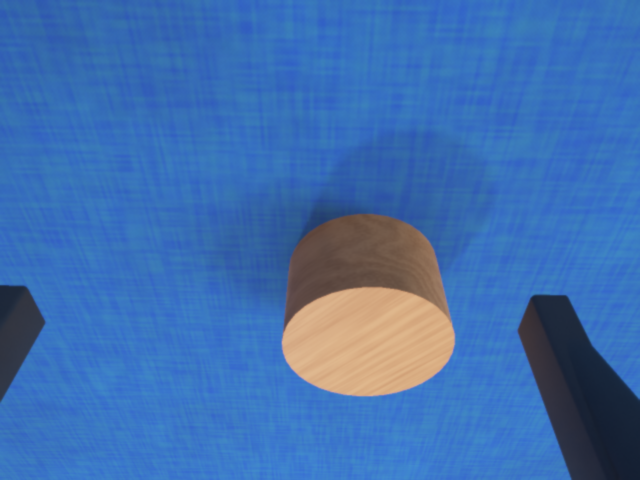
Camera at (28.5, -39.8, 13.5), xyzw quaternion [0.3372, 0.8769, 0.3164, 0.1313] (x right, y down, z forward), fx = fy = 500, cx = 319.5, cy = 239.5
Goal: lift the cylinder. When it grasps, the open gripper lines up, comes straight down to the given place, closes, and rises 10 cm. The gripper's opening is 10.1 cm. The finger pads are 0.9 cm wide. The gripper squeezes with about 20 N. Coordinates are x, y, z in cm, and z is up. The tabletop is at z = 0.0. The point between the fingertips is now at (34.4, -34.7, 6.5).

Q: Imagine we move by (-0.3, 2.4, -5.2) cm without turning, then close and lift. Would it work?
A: No
